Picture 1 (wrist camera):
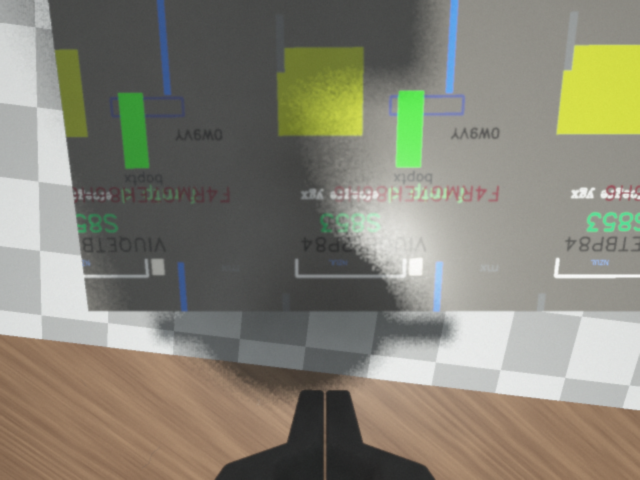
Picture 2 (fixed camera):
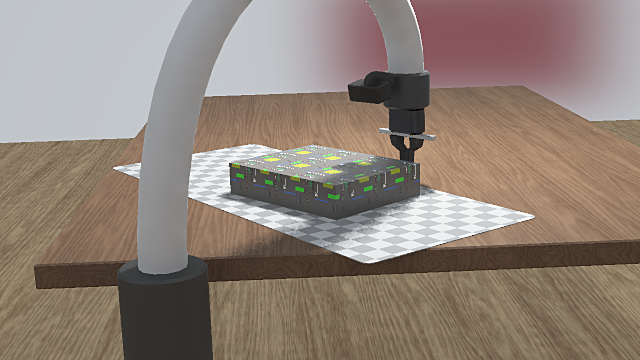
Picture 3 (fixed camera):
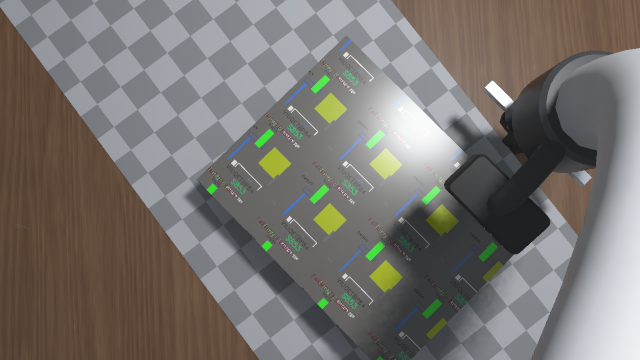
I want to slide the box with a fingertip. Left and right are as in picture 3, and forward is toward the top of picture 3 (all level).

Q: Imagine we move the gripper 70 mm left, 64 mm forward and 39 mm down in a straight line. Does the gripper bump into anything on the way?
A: Yes.
